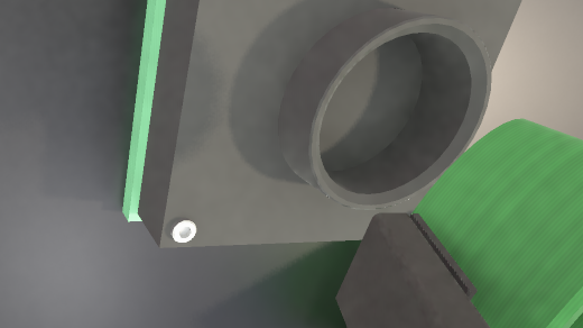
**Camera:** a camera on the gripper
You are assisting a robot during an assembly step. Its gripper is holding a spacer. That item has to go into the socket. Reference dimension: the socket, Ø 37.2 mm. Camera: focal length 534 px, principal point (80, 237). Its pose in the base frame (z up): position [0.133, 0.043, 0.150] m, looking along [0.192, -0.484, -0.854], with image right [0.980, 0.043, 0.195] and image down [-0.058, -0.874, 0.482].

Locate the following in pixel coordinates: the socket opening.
(401, 121)

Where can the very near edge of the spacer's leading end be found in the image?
(416, 206)

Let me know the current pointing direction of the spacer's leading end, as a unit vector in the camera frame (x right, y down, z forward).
[-0.51, -0.53, 0.67]

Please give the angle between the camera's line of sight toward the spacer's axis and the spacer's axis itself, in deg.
74 degrees

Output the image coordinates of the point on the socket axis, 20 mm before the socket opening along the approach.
(475, 153)

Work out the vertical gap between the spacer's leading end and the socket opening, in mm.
33.1 mm

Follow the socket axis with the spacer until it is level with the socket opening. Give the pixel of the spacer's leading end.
(337, 153)

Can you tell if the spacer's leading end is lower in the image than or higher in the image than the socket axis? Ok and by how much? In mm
lower, 11.8 mm

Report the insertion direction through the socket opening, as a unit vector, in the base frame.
[0.00, 0.00, -1.00]

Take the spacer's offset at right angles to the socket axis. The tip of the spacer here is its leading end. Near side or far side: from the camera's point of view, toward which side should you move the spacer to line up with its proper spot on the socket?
Far side

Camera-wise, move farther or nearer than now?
Farther

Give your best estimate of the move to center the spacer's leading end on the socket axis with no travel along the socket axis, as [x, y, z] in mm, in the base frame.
[14.1, 7.0, 0.0]

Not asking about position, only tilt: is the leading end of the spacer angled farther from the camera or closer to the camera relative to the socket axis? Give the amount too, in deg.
closer, 21 degrees

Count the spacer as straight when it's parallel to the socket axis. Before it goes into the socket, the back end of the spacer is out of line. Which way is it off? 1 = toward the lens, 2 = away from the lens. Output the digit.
2

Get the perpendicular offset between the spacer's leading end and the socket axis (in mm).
15.7 mm
